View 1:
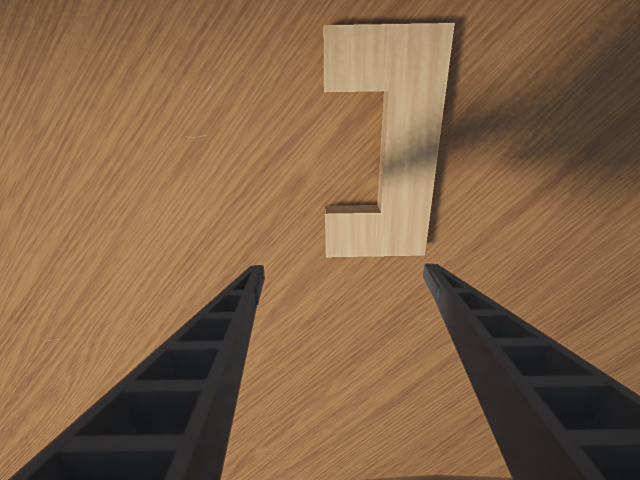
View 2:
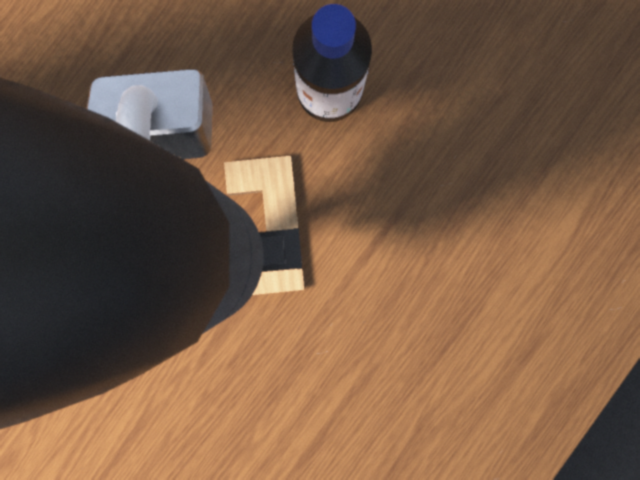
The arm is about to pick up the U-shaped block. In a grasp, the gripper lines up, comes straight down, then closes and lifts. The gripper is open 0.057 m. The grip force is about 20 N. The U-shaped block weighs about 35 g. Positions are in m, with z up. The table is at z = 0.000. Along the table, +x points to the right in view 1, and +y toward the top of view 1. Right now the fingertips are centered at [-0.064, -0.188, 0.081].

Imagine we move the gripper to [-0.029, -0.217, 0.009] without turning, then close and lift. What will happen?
A finger hits the U-shaped block on the way in.

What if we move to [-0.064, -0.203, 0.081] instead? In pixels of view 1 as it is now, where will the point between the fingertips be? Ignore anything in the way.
[342, 304]

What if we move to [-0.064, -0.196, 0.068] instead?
[341, 271]
